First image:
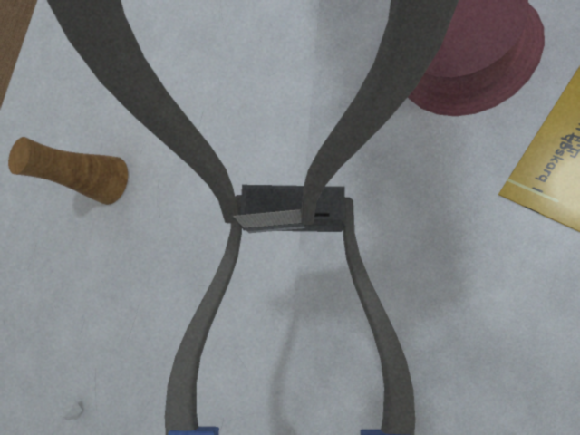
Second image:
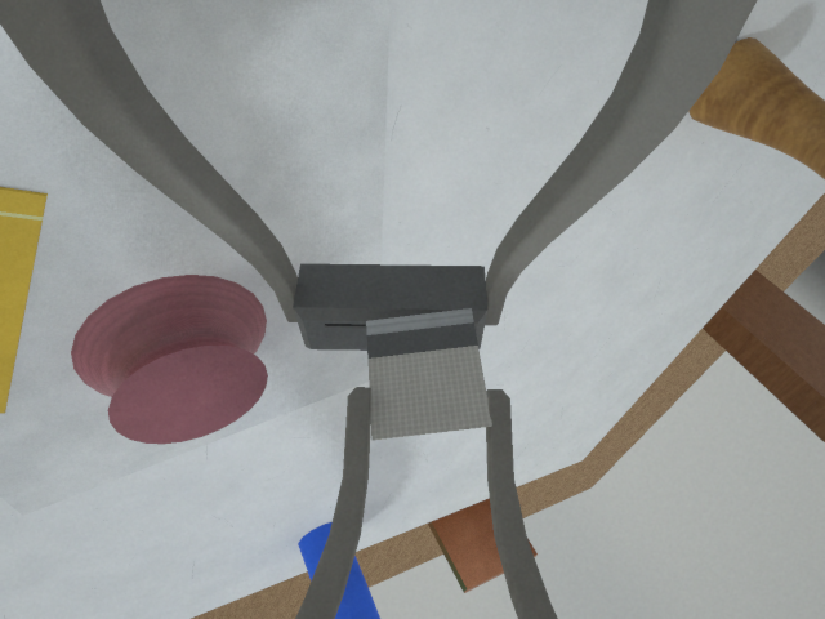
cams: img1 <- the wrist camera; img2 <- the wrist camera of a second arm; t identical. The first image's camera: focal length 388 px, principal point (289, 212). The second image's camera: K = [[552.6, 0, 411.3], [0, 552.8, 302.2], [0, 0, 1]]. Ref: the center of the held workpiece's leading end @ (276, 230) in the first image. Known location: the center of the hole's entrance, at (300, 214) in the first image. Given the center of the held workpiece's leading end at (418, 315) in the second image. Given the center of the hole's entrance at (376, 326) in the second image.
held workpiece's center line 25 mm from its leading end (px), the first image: (268, 215)
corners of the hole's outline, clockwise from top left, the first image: (272, 212), (329, 213), (329, 216), (272, 214)
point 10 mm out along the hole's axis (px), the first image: (301, 208)
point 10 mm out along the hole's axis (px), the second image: (373, 361)
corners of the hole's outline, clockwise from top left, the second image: (324, 324), (427, 325), (427, 328), (325, 326)
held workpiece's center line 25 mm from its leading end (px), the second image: (430, 415)
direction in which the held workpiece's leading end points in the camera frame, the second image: [-0.09, -0.82, 0.57]
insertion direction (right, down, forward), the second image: [0.02, -0.82, 0.58]
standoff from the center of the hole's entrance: 1.8 mm
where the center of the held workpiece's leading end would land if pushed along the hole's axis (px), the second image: (418, 308)
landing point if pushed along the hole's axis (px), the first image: (276, 231)
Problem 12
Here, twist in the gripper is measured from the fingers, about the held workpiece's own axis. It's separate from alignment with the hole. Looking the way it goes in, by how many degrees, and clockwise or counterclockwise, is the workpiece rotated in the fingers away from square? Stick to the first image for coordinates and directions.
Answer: It's rotated 5° counterclockwise away from square.
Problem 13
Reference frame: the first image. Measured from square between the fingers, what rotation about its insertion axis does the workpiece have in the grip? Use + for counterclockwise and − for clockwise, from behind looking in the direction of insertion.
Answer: 5°
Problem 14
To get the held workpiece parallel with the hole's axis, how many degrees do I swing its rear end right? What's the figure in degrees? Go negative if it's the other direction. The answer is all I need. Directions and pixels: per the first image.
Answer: +6
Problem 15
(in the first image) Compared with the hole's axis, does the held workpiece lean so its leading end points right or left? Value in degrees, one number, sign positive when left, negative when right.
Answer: -6
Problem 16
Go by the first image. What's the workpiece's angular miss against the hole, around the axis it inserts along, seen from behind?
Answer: 5 degrees counterclockwise
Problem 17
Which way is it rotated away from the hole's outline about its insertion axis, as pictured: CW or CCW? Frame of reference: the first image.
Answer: CCW
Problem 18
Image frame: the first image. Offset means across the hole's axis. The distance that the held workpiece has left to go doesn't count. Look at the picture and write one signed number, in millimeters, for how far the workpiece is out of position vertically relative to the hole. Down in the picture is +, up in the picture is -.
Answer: +7.7 mm
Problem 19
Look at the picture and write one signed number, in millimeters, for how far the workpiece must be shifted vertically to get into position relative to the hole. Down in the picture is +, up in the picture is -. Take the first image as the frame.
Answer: -7.7 mm
